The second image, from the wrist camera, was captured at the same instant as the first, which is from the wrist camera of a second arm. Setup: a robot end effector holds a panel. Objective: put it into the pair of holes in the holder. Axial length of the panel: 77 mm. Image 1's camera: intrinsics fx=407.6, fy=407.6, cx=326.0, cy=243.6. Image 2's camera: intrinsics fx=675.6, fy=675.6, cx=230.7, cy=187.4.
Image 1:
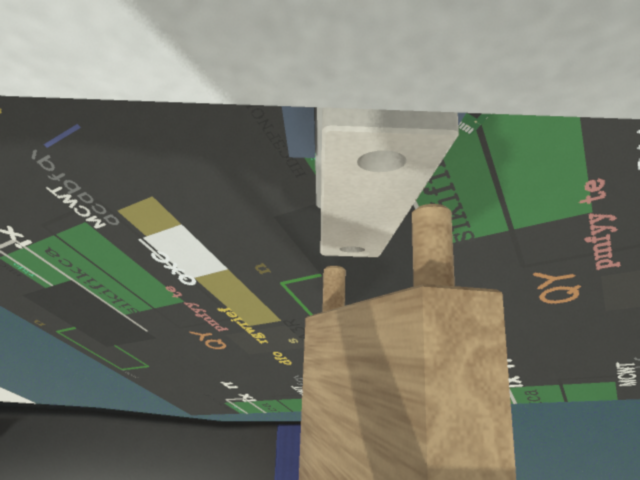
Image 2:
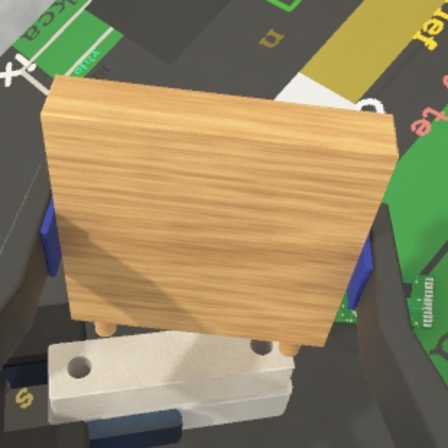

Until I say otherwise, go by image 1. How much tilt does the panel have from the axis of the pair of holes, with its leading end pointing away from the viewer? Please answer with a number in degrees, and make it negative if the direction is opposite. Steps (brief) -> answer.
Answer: If it were straight, the panel would be seen about 76° from end-on
It's seen about 76° from end-on
Its rear end leans 76 - 76 = 0°
=> 0
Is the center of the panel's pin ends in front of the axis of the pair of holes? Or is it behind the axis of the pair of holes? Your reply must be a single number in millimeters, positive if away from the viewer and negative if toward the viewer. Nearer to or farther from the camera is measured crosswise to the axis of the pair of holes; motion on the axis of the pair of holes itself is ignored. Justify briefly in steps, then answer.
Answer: Image 1: leading end at x=369, y=246, pair of holes at x=362, y=219
Image 2: leading end at x=197, y=338, pair of holes at x=172, y=355
Let g be the gap along the axis, d the offset away from image 1's camera, and s the offset to the right in image 1
s ≈ 1.3 mm
In image 1 it looks 5.2 mm out along the axis: 0.95 g + 0.31 d = 5.2
In image 2 it looks 5.9 mm across the axis (right is positive): 0.96 d - 0.29 s = 5.9
Solving: g = 3.3 mm, d = 6.5 mm
=> 6.5
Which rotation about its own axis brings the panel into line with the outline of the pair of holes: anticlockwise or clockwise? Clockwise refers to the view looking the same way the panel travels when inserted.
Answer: Anticlockwise
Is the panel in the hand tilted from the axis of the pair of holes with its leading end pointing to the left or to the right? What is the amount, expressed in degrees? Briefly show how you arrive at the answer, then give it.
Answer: Leading end at x=369, y=246
30 mm back along its center line: x=368, y=413
If it were straight, that would be at x=368, y=413
The difference has a component of 0.0 px to the right
At about 5.77 px/mm, that's 0.0 / 5.77 = 0.0 mm
Its rear end leans asin(0.0 / 30) = 0° that way
=> 0°
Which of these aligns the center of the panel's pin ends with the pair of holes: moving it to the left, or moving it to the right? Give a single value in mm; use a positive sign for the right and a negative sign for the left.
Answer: -1.3
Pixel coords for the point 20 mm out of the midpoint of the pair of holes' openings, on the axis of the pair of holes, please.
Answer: x=361, y=333
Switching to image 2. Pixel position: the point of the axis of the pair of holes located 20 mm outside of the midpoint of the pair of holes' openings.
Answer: x=175, y=314
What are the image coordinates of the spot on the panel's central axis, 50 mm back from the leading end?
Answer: x=211, y=214
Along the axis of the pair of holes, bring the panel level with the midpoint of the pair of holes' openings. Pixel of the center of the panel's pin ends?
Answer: x=196, y=345
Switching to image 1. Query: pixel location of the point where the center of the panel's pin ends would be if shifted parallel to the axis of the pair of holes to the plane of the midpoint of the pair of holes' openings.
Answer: x=369, y=229
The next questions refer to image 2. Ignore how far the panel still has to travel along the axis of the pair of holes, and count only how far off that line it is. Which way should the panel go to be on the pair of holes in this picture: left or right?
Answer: left
